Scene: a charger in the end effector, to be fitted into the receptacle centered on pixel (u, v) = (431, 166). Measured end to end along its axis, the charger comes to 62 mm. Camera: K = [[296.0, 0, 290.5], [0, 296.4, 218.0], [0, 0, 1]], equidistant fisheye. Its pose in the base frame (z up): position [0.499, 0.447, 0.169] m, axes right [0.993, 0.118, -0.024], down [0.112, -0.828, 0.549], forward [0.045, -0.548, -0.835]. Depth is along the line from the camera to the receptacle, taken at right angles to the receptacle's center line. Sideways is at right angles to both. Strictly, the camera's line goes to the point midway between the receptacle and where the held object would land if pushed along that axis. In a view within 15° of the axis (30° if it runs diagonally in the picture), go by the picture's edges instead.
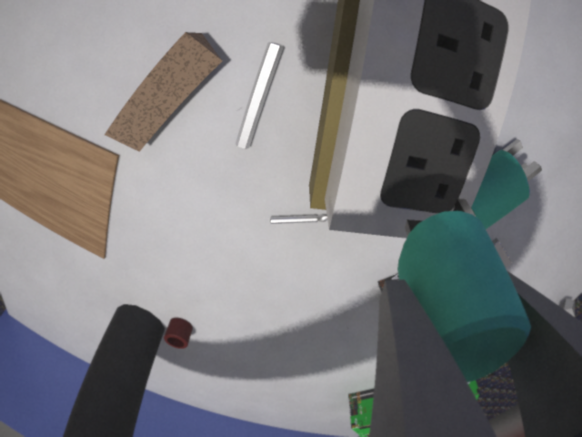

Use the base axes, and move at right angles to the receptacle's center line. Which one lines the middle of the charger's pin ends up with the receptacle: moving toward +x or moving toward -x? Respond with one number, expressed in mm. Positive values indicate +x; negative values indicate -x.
0.0
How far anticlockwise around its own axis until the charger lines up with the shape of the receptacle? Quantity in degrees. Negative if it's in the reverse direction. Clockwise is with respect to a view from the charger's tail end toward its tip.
-7
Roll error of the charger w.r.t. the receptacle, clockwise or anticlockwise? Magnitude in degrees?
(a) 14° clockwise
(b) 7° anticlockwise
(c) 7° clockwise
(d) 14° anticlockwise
b
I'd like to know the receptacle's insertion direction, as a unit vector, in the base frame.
[0.00, 0.00, -1.00]
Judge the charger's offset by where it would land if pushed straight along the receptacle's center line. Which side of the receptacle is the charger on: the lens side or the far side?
the far side
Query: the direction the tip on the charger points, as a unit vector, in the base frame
[0.09, 0.08, -0.99]
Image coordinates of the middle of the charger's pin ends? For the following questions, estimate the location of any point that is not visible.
(431,224)
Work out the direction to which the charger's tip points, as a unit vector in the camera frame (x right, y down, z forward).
[0.13, -0.60, 0.79]
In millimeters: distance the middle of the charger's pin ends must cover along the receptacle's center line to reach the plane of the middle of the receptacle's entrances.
16.5 mm
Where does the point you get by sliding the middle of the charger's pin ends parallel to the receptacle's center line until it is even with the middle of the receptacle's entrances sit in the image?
(418,204)
